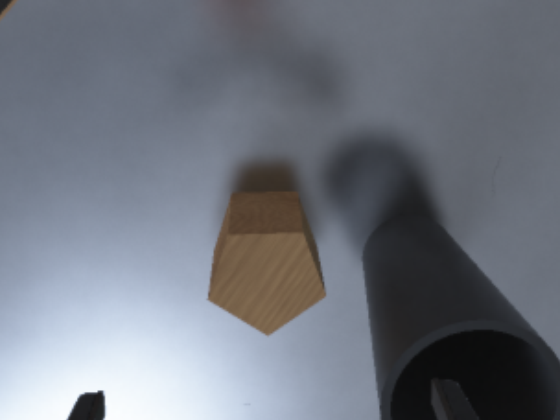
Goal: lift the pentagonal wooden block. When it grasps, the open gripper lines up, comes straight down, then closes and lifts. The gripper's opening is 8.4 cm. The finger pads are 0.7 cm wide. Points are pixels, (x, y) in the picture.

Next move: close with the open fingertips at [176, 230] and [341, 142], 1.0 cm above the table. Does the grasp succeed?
No.
